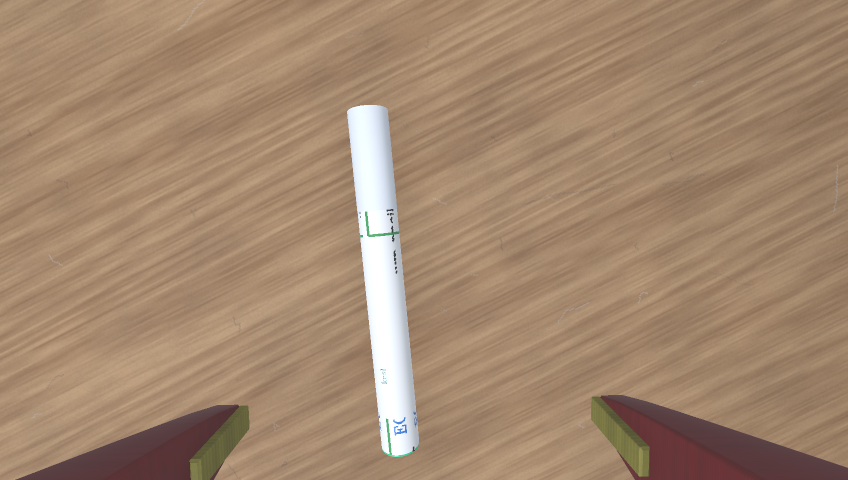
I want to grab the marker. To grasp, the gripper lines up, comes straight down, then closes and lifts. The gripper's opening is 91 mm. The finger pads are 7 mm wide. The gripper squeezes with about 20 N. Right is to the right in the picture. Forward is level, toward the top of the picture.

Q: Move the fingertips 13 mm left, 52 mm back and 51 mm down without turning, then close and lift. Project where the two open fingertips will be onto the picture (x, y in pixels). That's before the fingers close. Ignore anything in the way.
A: (276, 473) and (497, 466)

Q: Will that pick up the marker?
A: No
